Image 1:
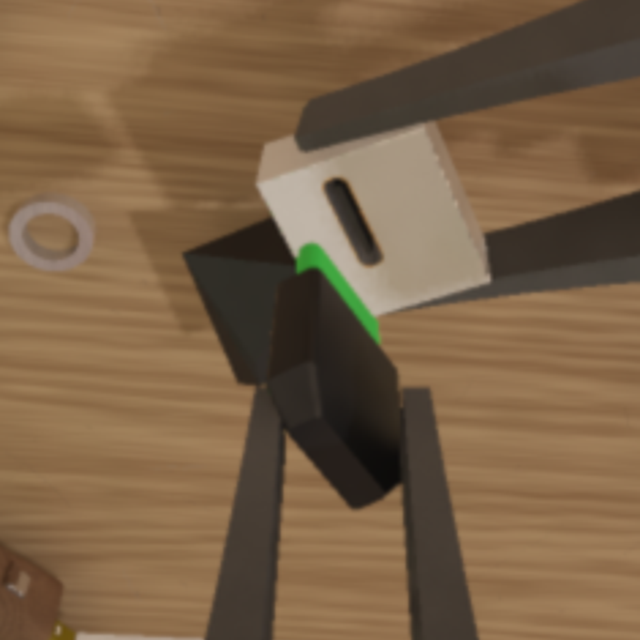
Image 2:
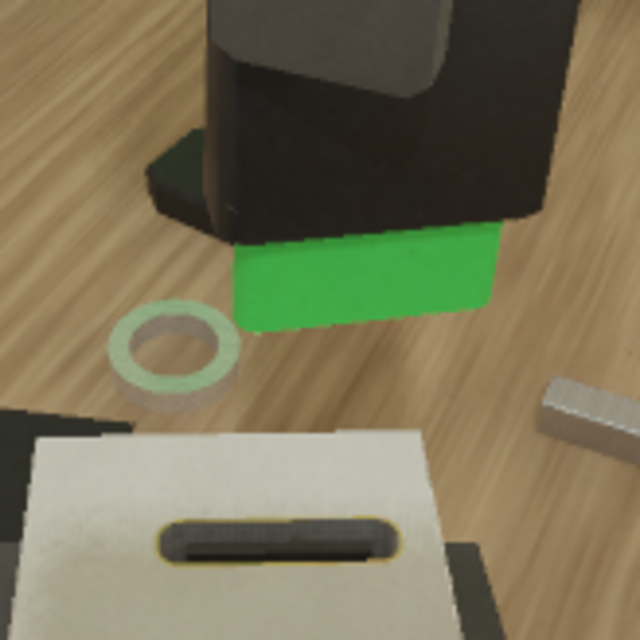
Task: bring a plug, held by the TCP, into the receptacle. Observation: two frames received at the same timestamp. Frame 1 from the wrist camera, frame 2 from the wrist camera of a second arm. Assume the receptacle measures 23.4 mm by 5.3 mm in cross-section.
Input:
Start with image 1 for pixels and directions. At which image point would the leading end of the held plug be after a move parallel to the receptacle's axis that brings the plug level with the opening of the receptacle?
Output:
(345, 196)

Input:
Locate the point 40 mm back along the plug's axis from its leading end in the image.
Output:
(337, 463)

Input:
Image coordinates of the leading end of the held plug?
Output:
(339, 289)

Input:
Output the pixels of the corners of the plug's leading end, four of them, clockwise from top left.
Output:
(293, 249), (315, 238), (382, 327), (360, 337)

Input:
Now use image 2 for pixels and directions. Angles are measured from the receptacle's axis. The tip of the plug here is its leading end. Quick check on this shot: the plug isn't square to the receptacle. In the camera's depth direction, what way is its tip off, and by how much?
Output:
Away from the camera, 3°

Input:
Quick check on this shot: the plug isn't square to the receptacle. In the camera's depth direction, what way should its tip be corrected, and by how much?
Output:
Toward the camera, 3°

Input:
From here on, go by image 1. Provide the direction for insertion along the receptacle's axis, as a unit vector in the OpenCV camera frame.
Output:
[0.04, -0.46, 0.89]

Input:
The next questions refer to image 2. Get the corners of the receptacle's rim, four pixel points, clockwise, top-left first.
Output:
(159, 522), (395, 518), (402, 560), (158, 565)

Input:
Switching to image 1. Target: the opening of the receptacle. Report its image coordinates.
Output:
(353, 222)

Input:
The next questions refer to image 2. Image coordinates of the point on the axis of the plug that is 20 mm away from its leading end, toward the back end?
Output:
(381, 110)

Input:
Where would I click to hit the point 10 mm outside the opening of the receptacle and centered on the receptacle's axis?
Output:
(280, 465)

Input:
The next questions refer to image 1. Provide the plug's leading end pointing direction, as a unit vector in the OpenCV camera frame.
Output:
[0.00, -0.43, 0.90]

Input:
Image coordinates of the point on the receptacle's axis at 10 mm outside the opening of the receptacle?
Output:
(352, 252)

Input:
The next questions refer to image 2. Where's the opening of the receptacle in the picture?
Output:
(278, 541)

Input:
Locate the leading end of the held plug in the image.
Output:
(362, 304)

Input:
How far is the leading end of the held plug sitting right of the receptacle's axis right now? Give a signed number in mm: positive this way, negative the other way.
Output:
7

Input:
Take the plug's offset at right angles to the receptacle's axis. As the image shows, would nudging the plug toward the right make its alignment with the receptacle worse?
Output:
Yes

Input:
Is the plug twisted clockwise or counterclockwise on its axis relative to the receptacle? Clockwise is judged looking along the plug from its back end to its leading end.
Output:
counterclockwise

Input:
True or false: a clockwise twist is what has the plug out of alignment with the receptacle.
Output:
False

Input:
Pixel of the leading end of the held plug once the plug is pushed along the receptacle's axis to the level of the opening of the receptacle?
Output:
(347, 547)

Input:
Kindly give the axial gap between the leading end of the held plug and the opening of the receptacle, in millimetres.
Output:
29 mm

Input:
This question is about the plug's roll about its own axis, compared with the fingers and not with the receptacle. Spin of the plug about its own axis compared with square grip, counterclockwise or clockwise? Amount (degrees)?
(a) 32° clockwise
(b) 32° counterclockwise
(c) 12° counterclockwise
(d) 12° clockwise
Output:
b

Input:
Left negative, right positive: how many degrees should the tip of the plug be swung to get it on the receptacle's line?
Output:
2°

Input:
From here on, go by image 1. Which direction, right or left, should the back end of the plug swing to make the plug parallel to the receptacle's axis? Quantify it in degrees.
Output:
left, 2°

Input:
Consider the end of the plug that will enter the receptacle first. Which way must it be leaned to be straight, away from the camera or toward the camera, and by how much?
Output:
Toward the camera, 2°

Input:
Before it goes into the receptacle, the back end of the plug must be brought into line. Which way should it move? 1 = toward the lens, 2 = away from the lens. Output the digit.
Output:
2
